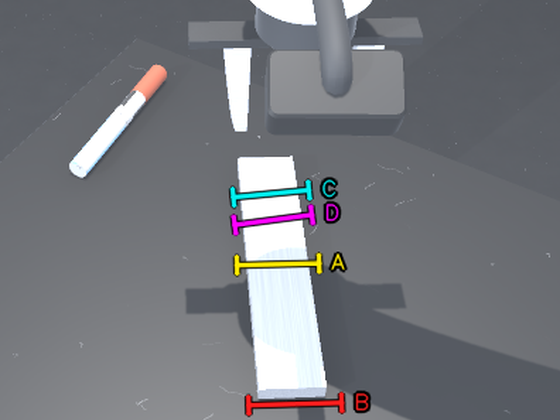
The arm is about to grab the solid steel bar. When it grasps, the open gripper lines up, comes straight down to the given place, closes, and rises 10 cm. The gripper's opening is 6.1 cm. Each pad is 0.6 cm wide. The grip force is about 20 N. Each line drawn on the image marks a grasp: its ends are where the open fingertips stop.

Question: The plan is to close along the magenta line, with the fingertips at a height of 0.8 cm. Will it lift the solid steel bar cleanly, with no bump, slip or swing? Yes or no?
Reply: No
